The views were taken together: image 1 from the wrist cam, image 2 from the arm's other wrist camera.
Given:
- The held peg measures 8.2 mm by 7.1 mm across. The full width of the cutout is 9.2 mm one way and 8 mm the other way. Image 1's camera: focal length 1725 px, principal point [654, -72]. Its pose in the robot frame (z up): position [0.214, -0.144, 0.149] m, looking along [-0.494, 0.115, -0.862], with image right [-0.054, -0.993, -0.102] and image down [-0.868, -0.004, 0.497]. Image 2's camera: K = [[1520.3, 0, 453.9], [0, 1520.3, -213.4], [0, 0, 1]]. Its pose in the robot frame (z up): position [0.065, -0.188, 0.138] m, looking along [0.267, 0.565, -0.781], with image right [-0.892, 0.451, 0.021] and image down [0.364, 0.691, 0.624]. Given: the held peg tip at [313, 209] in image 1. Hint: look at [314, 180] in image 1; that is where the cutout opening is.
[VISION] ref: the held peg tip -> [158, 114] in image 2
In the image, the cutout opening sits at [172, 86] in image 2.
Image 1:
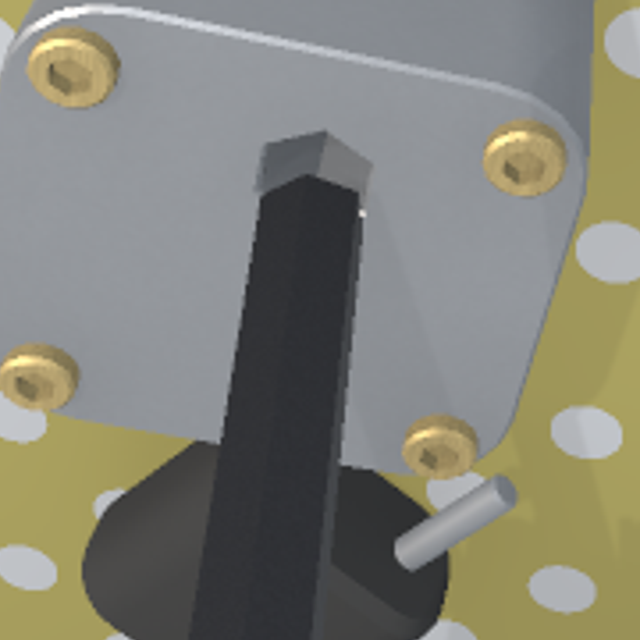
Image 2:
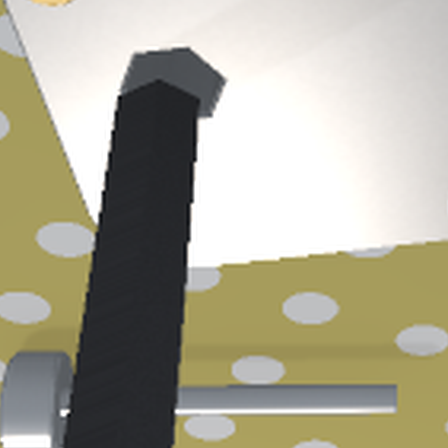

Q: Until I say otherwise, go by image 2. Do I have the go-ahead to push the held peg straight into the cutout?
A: Not yet. Swing the held peg's back end 4° left and 6° to the far side, pivoting on its tip. Roll it 15° clockwise, as seen from its back end. Shift the held peg 0.7 mm right. Then guide it straight in.
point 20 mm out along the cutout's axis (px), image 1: [267, 375]
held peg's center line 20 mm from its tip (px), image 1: [282, 439]
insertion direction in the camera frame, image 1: [-0.01, -0.53, 0.85]
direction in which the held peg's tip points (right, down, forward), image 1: [-0.06, -0.63, 0.78]
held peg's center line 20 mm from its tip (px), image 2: [138, 283]
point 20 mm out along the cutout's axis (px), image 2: [133, 263]
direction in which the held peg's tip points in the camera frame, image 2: [-0.10, -0.45, 0.89]
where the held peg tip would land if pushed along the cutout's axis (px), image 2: [165, 83]
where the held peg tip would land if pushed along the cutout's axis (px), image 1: [321, 175]
